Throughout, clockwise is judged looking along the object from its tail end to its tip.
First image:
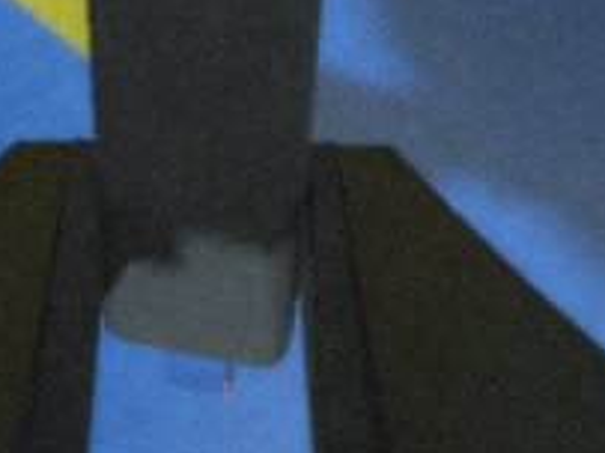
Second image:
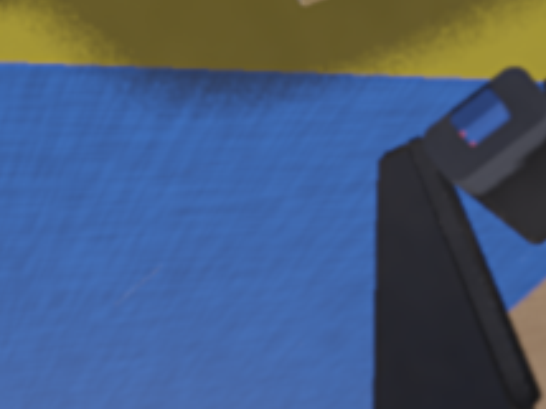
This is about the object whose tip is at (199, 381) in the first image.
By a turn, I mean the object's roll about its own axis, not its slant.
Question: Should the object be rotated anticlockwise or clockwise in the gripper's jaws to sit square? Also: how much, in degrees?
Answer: 14° anticlockwise
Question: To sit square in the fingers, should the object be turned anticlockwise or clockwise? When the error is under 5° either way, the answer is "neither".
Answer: anticlockwise
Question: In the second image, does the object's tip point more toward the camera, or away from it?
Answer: toward
